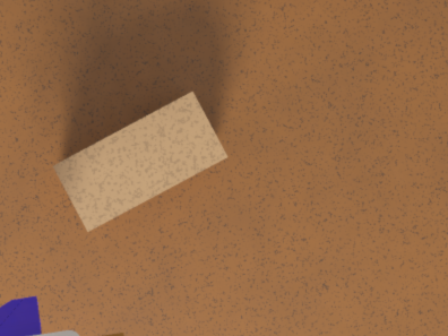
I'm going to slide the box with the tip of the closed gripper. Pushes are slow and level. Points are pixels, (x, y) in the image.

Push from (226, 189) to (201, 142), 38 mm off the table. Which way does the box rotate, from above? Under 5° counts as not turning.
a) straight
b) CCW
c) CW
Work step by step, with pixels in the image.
In the image, it goes mostly up.
The center of mass is at (138, 159).
The push's line passes right of the center of mass.
Pushing up, right of the center of mass, turns it counterclockwise.
Answer: b
